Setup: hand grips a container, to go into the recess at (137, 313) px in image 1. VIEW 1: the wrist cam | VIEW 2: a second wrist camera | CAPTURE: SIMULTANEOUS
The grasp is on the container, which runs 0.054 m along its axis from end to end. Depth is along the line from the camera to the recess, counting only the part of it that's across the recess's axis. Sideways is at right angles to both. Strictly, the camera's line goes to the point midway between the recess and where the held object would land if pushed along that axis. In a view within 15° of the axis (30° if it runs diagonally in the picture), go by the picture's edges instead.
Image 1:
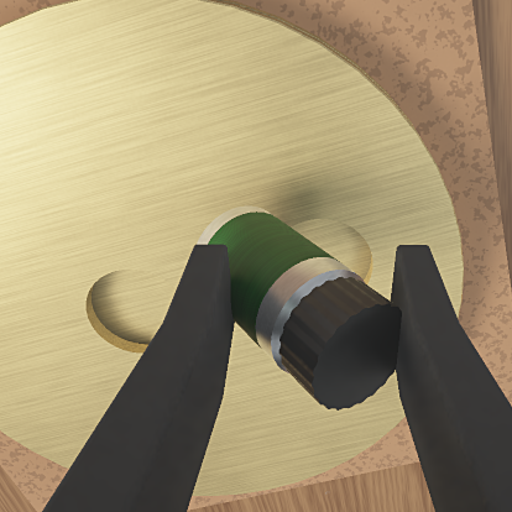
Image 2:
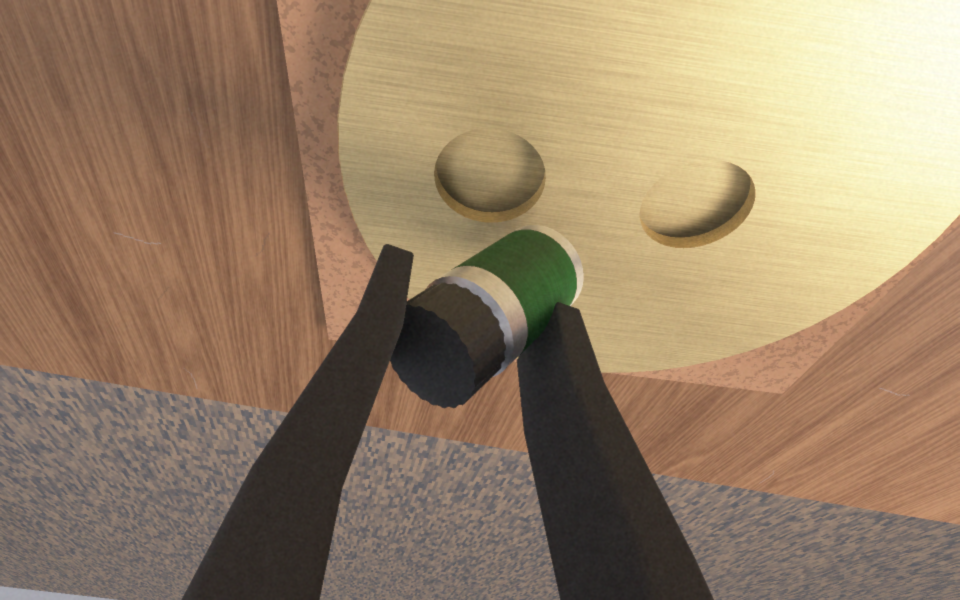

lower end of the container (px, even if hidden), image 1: (236, 250)
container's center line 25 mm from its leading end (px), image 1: (286, 293)
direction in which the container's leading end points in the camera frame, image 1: [-0.58, -0.44, 0.68]
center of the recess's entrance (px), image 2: (696, 207)
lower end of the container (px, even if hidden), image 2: (543, 266)
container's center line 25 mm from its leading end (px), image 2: (497, 302)
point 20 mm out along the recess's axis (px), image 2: (712, 255)
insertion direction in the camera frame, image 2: [0.06, -0.74, 0.67]
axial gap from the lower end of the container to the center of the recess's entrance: 13 mm
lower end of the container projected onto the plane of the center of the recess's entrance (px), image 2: (542, 236)
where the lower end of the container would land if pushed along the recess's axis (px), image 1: (241, 229)
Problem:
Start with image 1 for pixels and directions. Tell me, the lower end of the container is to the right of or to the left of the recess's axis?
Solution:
right
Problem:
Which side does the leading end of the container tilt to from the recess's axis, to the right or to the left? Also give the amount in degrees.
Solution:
32° left
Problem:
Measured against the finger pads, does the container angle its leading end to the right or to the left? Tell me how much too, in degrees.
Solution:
35° left
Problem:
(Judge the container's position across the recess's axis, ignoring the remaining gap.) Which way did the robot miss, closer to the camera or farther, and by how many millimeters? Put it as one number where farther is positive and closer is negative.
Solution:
-40 mm
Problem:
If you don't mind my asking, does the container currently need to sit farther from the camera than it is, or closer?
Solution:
farther
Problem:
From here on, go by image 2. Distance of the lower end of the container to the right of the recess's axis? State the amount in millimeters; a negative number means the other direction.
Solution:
-44
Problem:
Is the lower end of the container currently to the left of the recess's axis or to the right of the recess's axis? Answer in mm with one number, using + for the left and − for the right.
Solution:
44
